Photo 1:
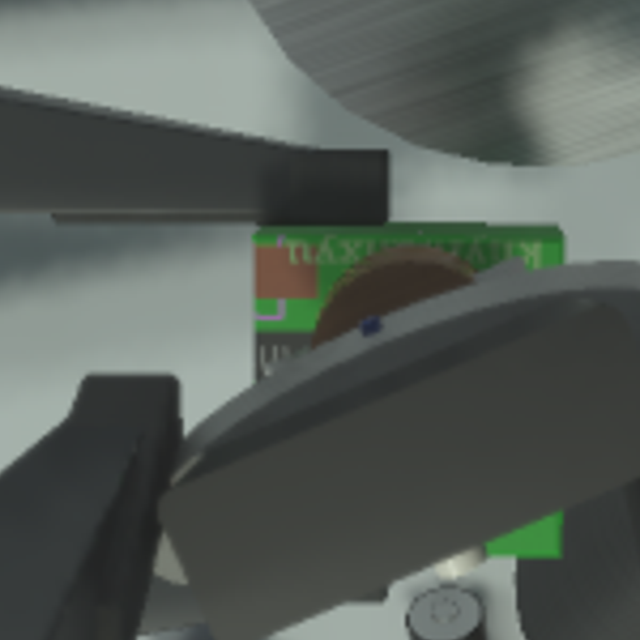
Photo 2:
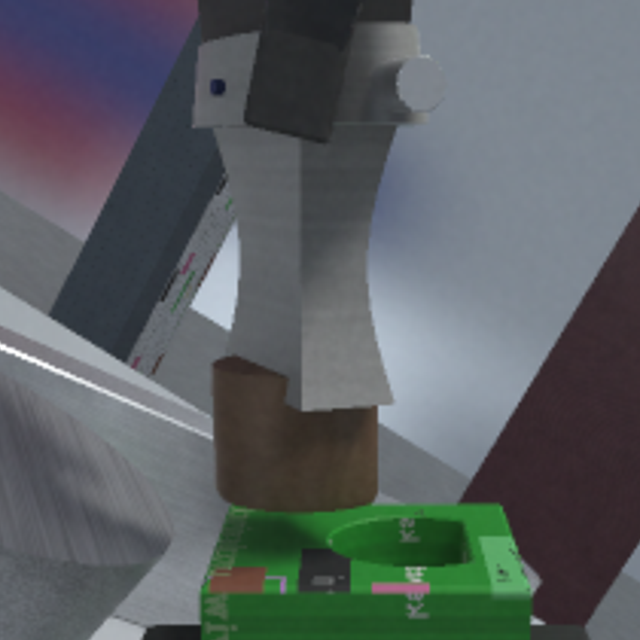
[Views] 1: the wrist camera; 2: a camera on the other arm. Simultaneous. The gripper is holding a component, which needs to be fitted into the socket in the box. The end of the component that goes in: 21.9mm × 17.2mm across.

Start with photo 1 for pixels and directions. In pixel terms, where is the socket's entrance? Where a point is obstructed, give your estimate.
(413, 452)
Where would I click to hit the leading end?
(412, 339)
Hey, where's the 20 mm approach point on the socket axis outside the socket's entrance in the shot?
(410, 492)
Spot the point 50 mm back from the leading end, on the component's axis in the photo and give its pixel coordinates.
(415, 430)
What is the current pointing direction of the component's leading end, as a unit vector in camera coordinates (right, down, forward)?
[-0.01, -0.12, 0.99]
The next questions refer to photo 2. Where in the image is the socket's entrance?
(416, 539)
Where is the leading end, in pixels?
(302, 492)
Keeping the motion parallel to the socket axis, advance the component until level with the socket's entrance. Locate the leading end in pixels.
(303, 539)
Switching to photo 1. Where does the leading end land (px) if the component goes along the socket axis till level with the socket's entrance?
(412, 331)
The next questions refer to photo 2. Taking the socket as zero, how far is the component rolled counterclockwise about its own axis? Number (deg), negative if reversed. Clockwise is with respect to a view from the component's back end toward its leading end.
24
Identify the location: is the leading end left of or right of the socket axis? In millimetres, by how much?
Left, 14.3 mm
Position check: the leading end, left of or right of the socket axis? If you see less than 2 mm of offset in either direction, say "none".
Left
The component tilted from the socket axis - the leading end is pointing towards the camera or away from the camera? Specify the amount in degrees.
Towards, 1°
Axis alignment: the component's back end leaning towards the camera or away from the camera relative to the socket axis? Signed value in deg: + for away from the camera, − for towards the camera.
1
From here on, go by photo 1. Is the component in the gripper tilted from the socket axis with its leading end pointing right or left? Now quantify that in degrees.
Left, 1°
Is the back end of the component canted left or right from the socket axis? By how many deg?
Right, 1°
